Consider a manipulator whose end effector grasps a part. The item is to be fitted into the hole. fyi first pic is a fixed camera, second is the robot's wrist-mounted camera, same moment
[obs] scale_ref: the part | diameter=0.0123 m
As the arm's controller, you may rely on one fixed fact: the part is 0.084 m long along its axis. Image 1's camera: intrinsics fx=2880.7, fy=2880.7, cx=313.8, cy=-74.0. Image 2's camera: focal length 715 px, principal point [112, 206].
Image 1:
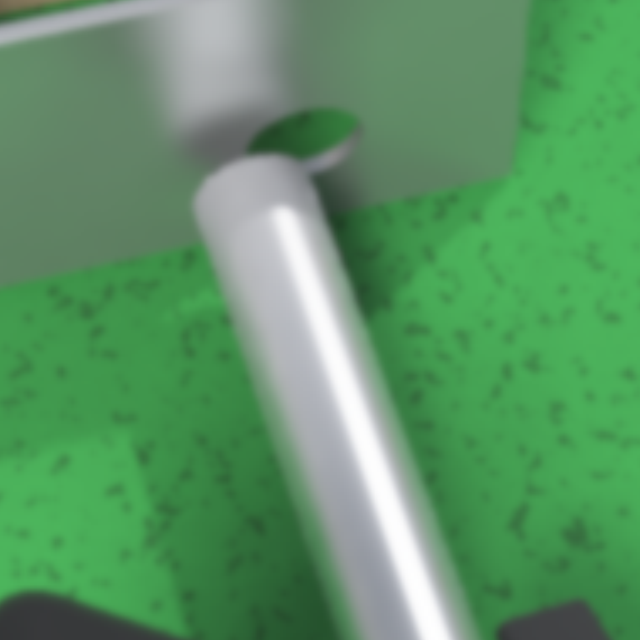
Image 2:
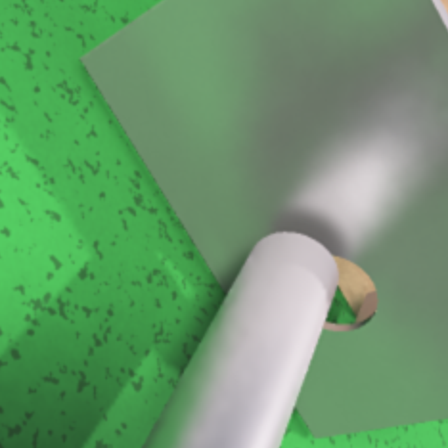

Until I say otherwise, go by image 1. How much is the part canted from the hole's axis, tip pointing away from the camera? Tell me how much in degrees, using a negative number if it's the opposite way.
0.7
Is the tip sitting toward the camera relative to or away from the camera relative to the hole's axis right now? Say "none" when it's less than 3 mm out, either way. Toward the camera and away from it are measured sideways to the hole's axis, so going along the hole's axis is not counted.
none
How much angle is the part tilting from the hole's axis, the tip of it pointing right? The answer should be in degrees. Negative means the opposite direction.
-3.4
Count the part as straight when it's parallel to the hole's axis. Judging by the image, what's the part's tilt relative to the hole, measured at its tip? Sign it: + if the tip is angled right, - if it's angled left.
-3.4°
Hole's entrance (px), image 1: [304, 143]
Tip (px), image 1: [248, 185]
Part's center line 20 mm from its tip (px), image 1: [306, 348]
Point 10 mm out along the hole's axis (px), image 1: [328, 224]
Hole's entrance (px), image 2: [331, 294]
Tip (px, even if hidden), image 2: [294, 267]
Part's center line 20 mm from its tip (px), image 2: [252, 359]
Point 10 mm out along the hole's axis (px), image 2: [312, 333]
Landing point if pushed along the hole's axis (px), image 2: [299, 258]
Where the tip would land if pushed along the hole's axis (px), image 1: [242, 163]
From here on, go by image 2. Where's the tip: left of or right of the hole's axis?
Left
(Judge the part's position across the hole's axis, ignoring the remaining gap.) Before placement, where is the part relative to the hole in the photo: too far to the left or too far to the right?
It's too far to the left.
